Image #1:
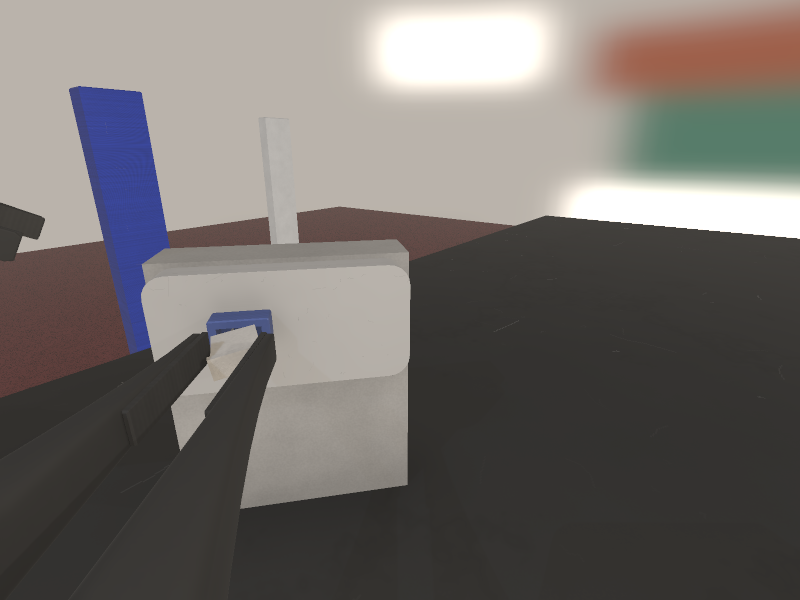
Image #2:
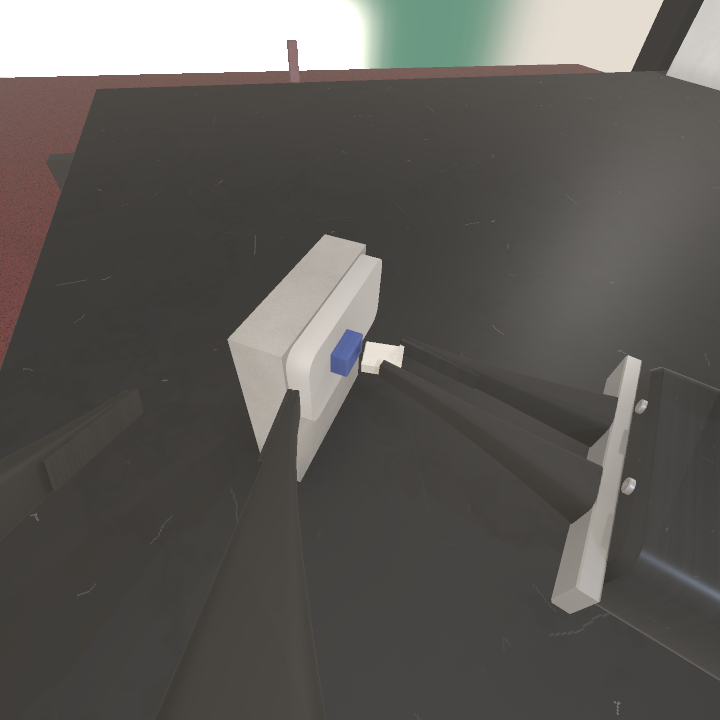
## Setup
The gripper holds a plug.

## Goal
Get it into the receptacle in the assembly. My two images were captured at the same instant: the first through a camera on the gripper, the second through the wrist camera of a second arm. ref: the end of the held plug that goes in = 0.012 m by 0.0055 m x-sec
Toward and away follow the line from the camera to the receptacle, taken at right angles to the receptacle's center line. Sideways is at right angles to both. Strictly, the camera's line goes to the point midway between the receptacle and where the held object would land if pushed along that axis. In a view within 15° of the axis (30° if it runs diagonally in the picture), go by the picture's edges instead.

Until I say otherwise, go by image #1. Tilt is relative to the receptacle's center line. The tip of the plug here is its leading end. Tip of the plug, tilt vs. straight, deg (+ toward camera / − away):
-6°
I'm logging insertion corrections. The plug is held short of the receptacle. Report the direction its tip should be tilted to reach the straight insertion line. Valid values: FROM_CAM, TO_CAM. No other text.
TO_CAM
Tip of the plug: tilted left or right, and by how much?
Left by 10°
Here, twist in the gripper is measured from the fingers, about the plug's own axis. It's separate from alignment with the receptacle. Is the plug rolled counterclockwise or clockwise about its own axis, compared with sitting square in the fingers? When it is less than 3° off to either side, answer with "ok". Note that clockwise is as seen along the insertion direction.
Counterclockwise
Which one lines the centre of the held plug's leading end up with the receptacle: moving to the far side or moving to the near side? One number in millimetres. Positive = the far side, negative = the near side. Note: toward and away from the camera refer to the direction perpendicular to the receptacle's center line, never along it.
1.2
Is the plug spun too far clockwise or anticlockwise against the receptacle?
anticlockwise
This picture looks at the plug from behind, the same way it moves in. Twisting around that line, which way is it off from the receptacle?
Counterclockwise.
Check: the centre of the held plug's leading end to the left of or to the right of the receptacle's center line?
Left
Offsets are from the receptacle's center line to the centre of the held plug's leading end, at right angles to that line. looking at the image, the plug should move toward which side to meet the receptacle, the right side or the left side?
the right side
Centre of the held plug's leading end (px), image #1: (235, 338)
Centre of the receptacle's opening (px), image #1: (239, 337)
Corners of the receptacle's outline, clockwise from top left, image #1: (215, 329), (261, 326), (263, 345), (218, 349)
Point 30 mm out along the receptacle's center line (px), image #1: (219, 390)
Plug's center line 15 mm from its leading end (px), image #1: (238, 360)
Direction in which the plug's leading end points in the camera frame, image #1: [-0.38, -0.29, 0.88]
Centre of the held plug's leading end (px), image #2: (363, 356)
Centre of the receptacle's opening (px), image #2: (355, 355)
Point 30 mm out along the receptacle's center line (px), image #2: (422, 377)
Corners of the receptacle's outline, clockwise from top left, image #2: (361, 340), (360, 350), (349, 370), (349, 360)
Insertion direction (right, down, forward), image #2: [-0.93, -0.30, 0.22]
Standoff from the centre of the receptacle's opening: 3.9 mm
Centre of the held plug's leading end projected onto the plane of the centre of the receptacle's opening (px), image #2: (354, 353)
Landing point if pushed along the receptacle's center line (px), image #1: (237, 333)
